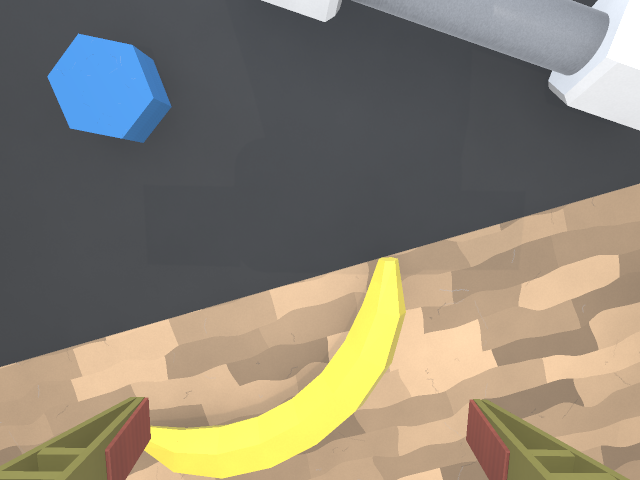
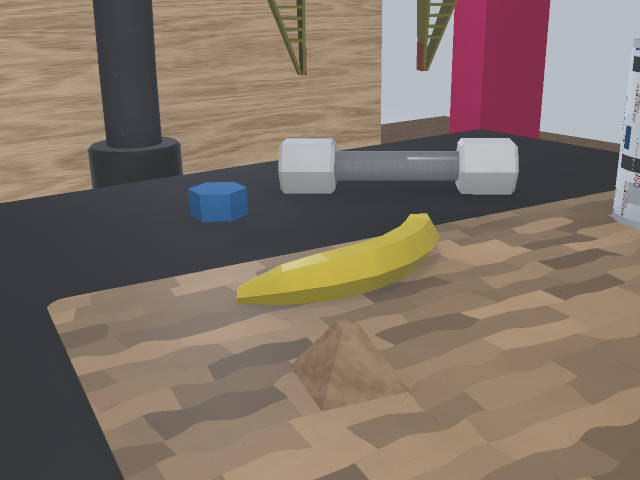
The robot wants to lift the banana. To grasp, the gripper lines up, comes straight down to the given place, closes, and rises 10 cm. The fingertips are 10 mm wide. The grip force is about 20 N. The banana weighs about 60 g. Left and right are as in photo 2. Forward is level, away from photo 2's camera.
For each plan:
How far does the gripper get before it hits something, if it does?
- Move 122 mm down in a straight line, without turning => About 91 mm
